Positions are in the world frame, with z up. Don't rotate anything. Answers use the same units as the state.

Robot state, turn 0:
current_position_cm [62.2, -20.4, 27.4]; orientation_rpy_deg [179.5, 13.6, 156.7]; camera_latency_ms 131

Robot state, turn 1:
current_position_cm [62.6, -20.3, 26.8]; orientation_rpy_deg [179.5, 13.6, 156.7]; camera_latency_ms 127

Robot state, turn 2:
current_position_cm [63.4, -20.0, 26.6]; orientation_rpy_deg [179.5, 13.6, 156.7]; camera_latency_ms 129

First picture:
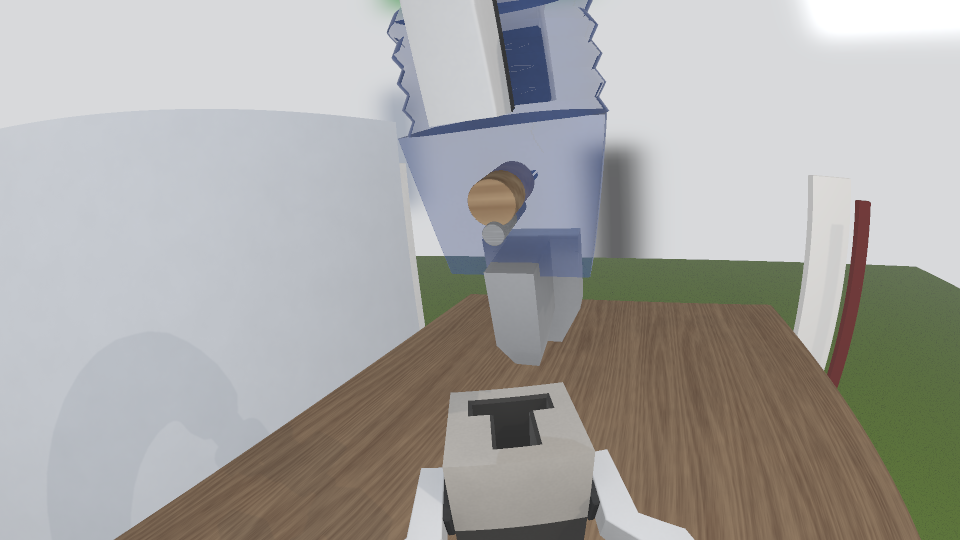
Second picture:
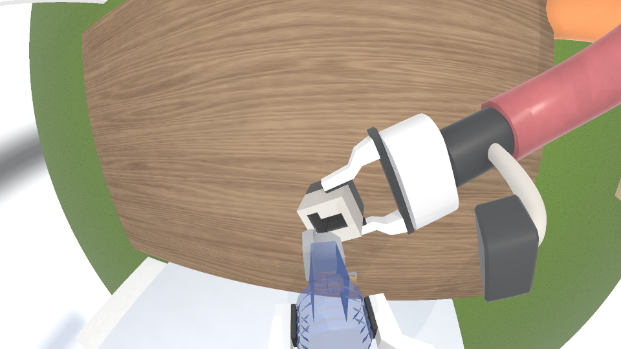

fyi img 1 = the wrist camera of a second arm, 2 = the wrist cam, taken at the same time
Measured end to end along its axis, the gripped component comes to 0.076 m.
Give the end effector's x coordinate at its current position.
63.4
